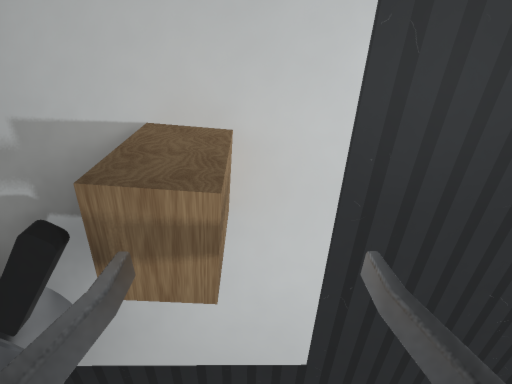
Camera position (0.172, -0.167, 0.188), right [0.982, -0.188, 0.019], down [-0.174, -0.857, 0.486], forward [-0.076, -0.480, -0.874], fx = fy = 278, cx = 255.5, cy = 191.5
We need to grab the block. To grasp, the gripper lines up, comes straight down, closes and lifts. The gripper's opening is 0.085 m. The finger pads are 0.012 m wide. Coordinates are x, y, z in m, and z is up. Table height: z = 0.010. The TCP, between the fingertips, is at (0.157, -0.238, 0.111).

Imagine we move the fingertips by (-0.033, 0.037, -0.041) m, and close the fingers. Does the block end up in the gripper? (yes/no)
no

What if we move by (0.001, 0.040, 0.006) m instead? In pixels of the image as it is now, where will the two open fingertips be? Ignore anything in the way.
(72, 174) and (375, 176)

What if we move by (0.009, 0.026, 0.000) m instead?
(127, 199) and (391, 200)

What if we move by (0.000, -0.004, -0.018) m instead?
(152, 242) and (348, 242)

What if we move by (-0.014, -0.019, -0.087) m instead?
(171, 196) and (297, 196)

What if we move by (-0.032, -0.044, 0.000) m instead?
(105, 347) and (293, 345)

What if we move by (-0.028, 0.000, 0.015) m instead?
(33, 311) and (293, 310)

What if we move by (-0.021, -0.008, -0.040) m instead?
(129, 226) and (295, 226)
